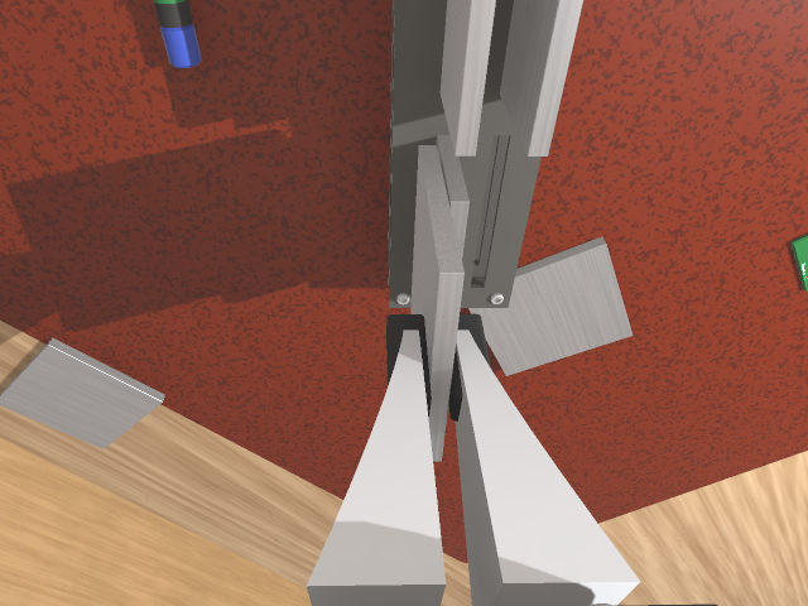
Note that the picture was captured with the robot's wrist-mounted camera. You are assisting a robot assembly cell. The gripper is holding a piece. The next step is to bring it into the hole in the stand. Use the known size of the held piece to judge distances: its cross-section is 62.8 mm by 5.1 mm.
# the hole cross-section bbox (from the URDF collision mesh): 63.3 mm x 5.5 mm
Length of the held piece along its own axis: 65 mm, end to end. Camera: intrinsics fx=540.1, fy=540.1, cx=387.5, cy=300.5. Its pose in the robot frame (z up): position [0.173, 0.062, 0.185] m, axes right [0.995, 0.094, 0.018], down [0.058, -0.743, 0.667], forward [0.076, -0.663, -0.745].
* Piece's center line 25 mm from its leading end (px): [427, 280]
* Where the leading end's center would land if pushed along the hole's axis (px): [419, 213]
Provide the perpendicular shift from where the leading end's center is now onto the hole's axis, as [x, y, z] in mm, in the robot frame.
[24.9, -0.9, 0.0]
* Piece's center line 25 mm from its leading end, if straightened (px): [427, 284]
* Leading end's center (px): [421, 236]
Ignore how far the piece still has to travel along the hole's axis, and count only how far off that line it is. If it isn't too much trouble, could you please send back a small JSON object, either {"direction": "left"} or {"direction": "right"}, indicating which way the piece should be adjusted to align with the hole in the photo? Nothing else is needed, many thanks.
{"direction": "right"}
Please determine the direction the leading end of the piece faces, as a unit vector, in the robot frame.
[0.00, -0.06, -1.00]
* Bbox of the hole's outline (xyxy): [470, 135, 510, 287]
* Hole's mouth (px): [488, 220]
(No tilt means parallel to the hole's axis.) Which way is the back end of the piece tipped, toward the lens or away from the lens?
Toward the lens
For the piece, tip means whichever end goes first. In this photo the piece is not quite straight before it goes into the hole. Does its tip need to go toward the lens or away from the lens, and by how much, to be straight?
Toward the lens, 3°
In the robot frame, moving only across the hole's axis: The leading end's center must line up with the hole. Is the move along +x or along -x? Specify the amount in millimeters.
24.9 mm +x
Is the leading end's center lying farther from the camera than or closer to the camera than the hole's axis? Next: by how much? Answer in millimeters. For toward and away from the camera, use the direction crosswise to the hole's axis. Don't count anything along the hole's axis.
9.1 mm closer
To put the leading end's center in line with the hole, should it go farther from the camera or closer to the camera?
Farther
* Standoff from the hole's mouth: 14.1 mm
